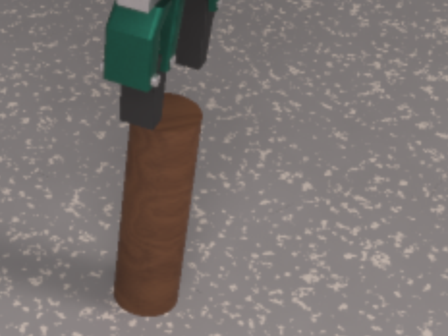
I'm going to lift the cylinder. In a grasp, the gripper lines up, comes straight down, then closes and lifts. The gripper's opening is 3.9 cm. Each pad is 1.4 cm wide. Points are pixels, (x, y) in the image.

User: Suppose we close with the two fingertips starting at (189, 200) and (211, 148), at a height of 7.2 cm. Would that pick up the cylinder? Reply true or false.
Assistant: false
